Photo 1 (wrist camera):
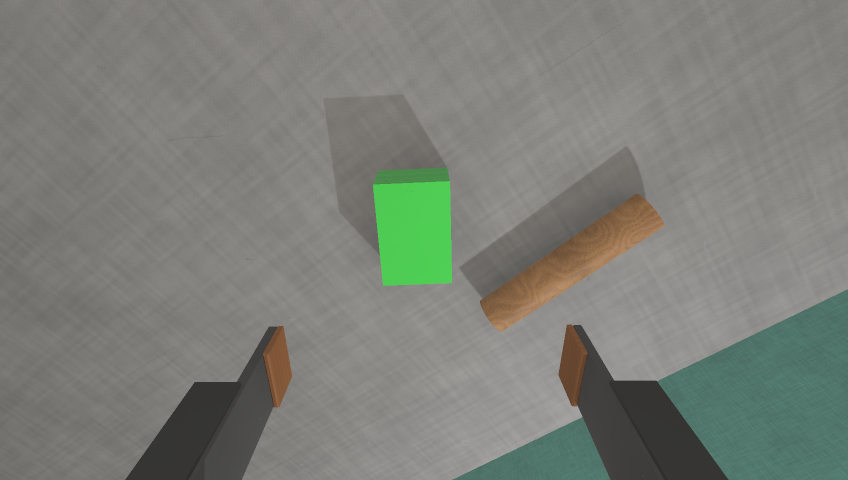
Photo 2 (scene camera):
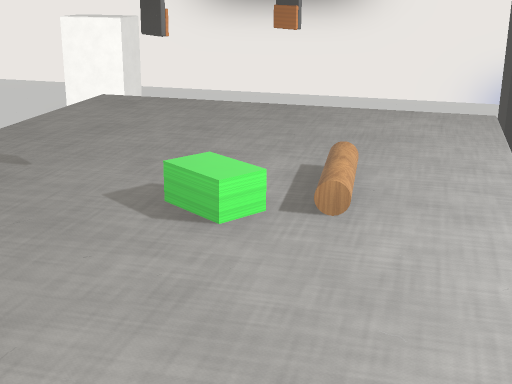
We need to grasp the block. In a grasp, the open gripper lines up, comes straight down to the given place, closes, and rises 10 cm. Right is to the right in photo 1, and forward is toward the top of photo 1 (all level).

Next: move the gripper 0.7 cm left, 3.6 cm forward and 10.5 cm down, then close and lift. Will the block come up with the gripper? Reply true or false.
true

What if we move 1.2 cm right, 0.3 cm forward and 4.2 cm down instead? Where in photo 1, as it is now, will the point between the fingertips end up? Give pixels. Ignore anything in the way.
(450, 284)

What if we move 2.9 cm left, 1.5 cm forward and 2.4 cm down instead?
(353, 282)
